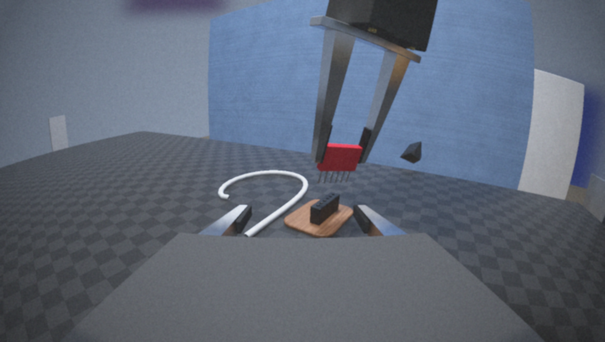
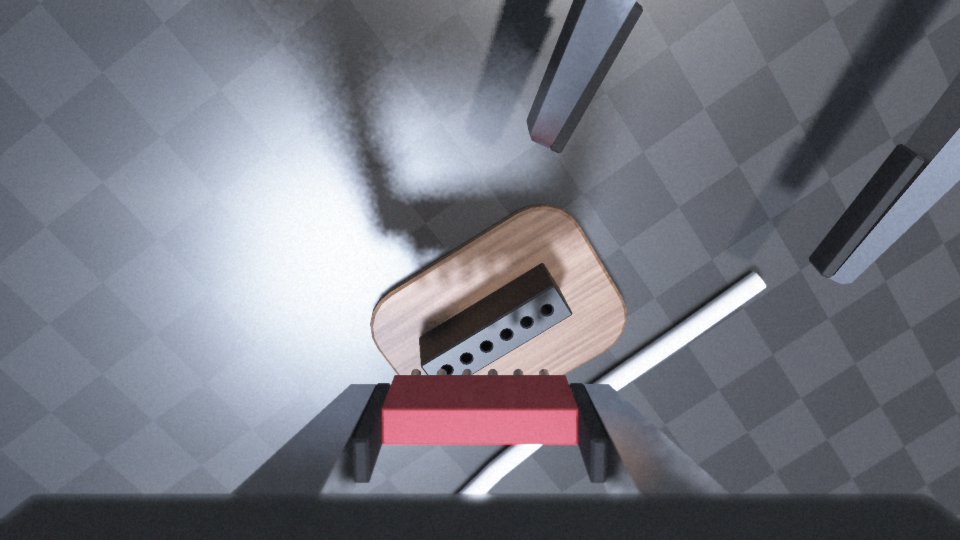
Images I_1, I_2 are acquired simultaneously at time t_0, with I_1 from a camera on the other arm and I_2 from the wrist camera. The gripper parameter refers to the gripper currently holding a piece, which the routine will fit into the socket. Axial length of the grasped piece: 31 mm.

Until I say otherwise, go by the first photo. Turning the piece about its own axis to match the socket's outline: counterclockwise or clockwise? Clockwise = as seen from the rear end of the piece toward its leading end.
Counterclockwise

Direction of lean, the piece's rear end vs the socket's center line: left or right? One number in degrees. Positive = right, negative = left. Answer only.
+12

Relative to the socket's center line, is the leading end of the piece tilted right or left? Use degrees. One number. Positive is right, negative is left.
-12

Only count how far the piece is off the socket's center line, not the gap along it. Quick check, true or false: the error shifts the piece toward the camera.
False

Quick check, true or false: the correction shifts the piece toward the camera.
True

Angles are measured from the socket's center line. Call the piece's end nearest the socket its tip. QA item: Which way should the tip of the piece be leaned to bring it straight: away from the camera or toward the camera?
The tip should be leaned 7° toward the camera.

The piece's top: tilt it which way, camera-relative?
Away from the camera.
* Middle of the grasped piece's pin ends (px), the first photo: (332, 182)
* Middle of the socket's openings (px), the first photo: (326, 199)
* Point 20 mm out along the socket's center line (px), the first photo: (327, 175)
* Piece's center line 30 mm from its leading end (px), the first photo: (343, 146)
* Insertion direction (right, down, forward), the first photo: [-0.03, 0.95, 0.30]
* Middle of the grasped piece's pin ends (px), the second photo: (479, 373)
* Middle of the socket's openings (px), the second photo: (496, 340)
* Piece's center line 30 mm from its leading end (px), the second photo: (479, 425)
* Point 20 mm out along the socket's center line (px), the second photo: (509, 386)
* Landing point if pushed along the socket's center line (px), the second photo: (473, 343)
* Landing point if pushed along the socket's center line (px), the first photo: (331, 198)

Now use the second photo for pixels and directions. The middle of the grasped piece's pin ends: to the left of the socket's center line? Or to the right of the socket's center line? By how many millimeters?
Left, 5.0 mm

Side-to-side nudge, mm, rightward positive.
5.0 mm
